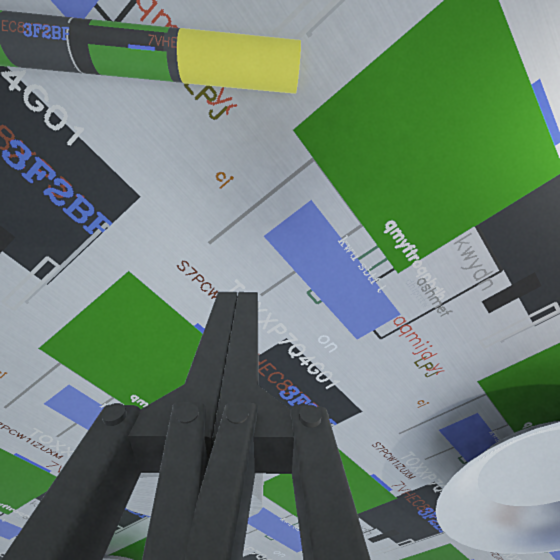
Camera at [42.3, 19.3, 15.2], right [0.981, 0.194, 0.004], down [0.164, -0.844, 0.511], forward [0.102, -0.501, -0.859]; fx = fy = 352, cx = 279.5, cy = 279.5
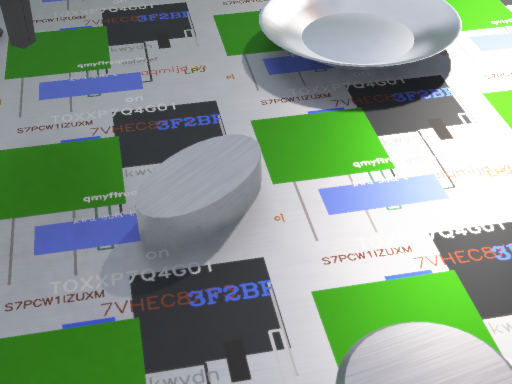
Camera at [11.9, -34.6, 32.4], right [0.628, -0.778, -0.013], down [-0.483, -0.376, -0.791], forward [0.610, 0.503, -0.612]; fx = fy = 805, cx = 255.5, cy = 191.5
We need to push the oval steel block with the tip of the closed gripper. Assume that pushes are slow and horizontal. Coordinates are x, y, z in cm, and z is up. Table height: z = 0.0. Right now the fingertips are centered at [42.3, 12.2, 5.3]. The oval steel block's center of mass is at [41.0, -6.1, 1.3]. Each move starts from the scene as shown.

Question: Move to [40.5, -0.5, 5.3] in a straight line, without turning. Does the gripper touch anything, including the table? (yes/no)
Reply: no

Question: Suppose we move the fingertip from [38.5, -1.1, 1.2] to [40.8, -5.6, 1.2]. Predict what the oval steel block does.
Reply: It slides along with almost no turn.

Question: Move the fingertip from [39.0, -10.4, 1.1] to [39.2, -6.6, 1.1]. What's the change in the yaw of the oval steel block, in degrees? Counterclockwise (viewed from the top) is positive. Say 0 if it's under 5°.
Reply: -22

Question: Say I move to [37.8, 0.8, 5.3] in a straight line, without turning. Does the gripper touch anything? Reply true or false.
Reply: false

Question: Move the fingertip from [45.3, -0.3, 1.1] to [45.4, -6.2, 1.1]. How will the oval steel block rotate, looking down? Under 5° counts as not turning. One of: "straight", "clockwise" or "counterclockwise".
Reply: clockwise

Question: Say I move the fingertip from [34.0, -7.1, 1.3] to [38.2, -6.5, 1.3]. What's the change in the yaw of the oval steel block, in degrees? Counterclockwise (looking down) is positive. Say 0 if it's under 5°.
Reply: 0
